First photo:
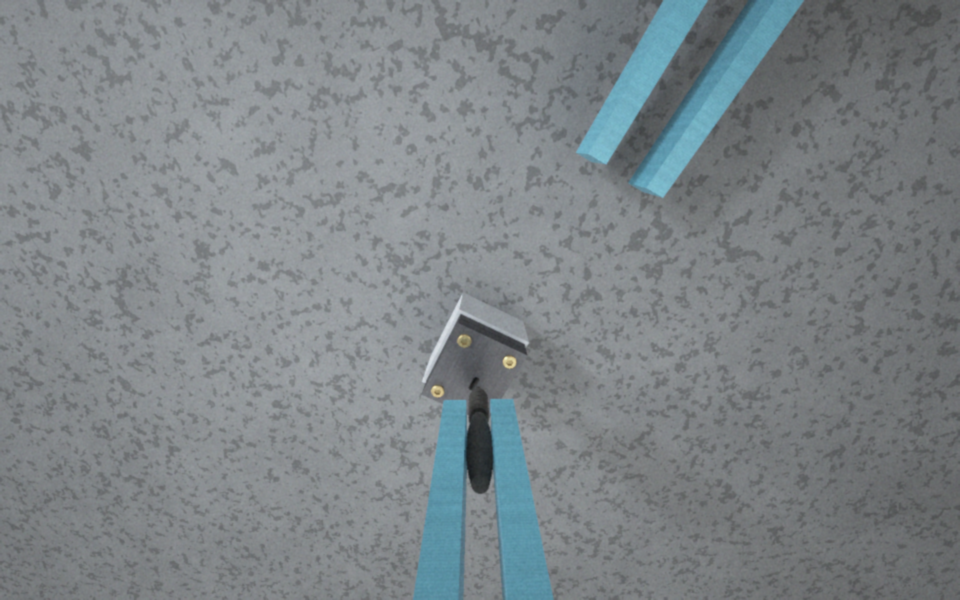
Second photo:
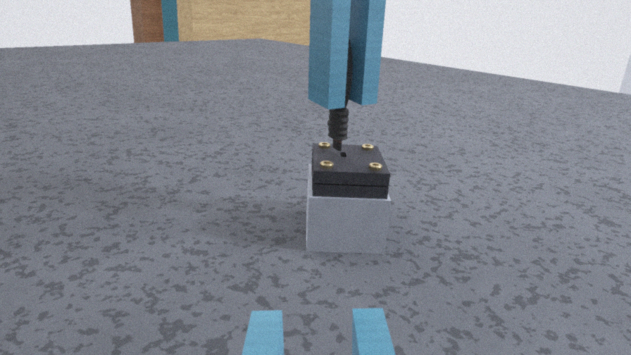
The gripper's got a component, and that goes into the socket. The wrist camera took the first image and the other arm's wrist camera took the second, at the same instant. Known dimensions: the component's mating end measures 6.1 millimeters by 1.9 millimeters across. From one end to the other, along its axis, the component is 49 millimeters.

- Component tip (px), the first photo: (478, 392)
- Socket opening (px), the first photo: (474, 383)
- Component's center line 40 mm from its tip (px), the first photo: (479, 462)
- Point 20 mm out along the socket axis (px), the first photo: (471, 413)
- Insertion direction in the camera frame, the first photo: [0.03, -0.31, 0.95]
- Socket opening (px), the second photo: (343, 154)
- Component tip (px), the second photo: (336, 148)
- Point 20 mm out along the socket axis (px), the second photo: (346, 111)
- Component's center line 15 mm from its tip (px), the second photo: (338, 117)
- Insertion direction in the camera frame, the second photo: [-0.05, 0.93, 0.37]
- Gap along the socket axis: 2 mm
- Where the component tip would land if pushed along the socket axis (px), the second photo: (336, 153)
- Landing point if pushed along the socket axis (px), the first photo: (478, 389)
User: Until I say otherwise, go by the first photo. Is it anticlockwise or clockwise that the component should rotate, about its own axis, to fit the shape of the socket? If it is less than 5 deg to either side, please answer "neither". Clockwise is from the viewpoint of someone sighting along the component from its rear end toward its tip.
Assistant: Clockwise
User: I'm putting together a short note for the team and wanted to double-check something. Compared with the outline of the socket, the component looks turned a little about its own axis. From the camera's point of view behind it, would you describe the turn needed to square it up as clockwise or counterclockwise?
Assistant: Clockwise
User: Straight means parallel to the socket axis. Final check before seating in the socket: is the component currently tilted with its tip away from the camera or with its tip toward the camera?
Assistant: It is tilted with its tip 2.0° away from the camera.
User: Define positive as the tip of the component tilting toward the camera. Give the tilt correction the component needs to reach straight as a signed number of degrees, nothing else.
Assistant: 2.0
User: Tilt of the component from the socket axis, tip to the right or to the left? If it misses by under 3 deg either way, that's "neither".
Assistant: neither
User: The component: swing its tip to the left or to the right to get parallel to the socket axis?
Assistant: Right
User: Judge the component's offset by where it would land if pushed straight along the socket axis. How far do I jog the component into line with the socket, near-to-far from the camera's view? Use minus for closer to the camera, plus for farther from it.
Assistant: -3 mm
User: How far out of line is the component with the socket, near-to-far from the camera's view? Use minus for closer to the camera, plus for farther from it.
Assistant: +3 mm
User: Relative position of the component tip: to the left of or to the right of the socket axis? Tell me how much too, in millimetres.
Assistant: Right, 2 mm
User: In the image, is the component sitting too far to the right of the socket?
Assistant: Yes
